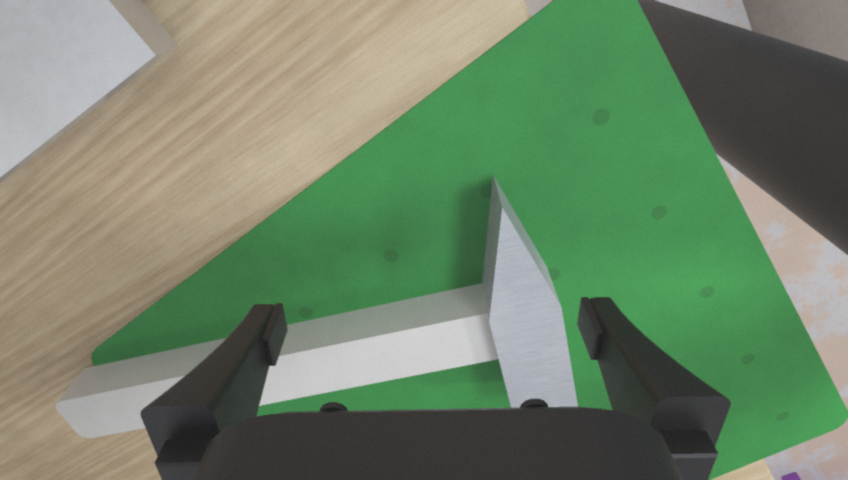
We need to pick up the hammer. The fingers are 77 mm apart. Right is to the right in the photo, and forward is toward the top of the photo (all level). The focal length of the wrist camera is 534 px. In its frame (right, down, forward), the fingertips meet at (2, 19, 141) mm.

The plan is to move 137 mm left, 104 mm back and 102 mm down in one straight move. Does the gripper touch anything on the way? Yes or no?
Yes
